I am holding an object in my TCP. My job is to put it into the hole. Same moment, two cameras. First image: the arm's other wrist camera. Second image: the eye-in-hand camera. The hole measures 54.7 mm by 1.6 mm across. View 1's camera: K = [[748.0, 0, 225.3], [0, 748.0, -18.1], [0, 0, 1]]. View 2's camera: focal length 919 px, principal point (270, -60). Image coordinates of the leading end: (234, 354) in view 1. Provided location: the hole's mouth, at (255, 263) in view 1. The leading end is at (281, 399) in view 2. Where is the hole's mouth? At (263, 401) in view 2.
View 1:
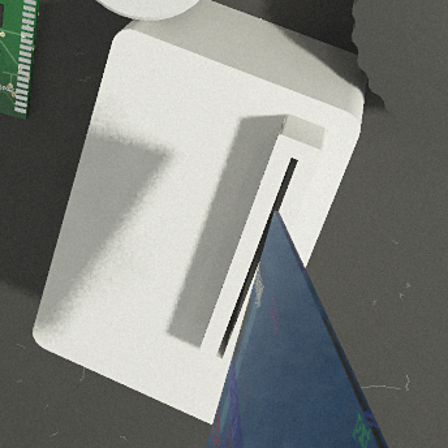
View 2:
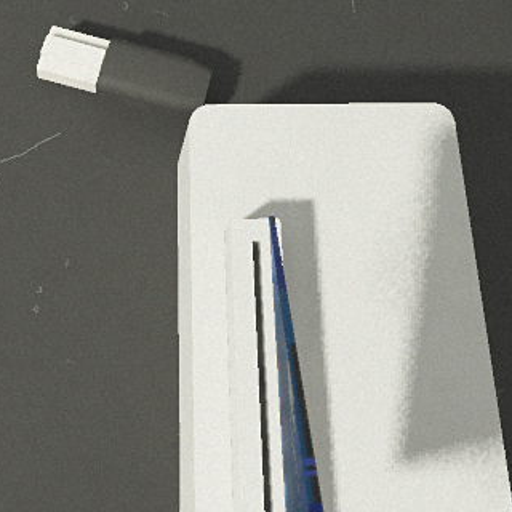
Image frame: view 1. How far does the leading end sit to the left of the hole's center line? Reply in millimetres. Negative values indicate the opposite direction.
-1.5
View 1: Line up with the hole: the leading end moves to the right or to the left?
left
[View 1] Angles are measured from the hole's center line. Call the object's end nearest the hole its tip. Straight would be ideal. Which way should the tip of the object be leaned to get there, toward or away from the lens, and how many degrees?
Toward the lens, 22.5°
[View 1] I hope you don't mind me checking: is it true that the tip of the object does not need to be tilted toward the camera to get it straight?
No
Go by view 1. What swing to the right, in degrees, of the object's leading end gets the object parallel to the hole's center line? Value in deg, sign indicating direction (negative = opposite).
9.0
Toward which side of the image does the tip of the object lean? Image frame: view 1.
Left
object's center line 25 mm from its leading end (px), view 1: (242, 423)
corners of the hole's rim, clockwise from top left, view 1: (290, 160), (297, 163), (223, 356), (216, 353)
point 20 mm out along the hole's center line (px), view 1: (235, 324)
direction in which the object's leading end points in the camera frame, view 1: [-0.03, 0.08, 1.00]
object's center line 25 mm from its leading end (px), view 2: (290, 484)
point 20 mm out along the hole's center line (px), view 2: (283, 398)
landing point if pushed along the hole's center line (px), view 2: (255, 403)
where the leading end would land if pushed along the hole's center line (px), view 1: (261, 264)
